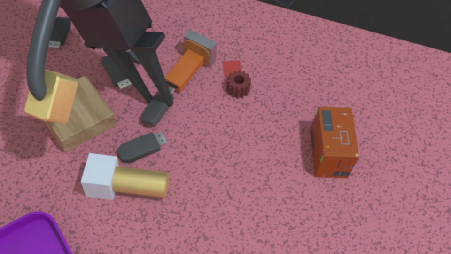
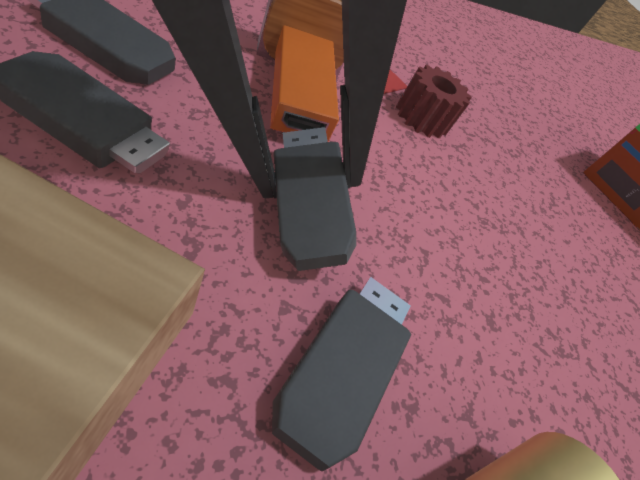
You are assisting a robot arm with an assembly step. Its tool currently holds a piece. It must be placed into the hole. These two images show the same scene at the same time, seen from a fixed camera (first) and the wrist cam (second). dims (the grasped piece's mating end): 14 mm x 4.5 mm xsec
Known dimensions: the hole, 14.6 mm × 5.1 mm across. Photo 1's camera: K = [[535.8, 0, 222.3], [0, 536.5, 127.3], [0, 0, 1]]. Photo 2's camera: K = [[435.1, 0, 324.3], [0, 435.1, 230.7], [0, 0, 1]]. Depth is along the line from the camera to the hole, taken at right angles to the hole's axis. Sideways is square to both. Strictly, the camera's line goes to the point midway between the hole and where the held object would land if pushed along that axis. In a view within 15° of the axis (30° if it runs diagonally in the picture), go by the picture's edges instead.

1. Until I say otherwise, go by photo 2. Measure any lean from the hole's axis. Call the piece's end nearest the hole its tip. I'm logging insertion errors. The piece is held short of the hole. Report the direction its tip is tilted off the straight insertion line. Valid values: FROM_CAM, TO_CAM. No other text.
TO_CAM
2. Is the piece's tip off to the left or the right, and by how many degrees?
The left, 5°
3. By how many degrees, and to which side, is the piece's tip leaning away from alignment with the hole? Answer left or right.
5 degrees, left
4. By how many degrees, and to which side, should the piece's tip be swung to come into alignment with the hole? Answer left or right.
5 degrees, right
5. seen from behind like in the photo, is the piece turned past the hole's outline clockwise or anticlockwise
anticlockwise
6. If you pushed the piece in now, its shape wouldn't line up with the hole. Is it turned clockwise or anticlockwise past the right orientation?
It's turned anticlockwise past it.
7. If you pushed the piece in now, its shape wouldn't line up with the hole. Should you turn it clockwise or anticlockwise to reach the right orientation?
Turn it clockwise.
